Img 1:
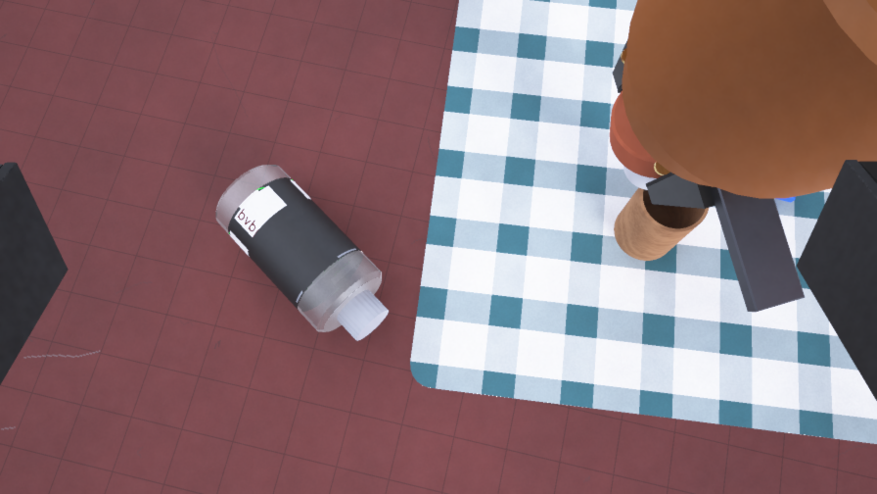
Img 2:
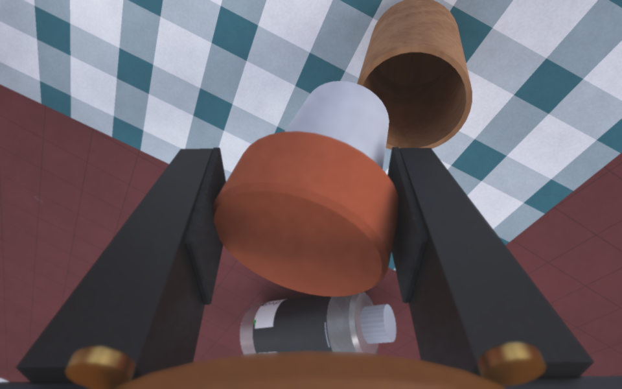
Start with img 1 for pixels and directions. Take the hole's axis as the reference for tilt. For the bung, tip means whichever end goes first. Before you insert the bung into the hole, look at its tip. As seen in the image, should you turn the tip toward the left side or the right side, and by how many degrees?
The left side, 11 degrees
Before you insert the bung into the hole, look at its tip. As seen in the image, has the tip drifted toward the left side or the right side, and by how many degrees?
The right side, 11 degrees
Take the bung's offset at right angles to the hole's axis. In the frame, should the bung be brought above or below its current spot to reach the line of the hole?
Below
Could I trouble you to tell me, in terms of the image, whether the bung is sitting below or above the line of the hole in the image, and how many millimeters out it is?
Above, 13.3 mm
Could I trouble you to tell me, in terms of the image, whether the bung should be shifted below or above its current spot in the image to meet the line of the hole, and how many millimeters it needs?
Below, 13.3 mm
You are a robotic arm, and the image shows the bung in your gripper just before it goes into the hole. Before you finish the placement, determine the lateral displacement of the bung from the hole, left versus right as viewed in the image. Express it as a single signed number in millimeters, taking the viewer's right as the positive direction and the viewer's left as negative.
-8.7 mm
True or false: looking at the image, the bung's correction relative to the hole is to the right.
True
